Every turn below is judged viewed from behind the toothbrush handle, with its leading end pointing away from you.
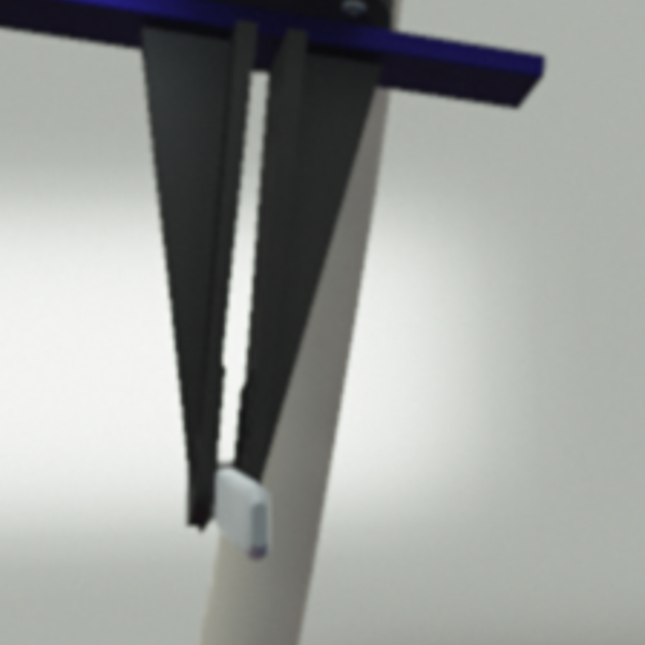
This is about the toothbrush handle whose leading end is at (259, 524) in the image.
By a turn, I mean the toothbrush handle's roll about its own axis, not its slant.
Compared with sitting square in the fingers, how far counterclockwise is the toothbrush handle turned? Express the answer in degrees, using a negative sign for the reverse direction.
-7
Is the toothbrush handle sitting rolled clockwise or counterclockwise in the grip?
clockwise
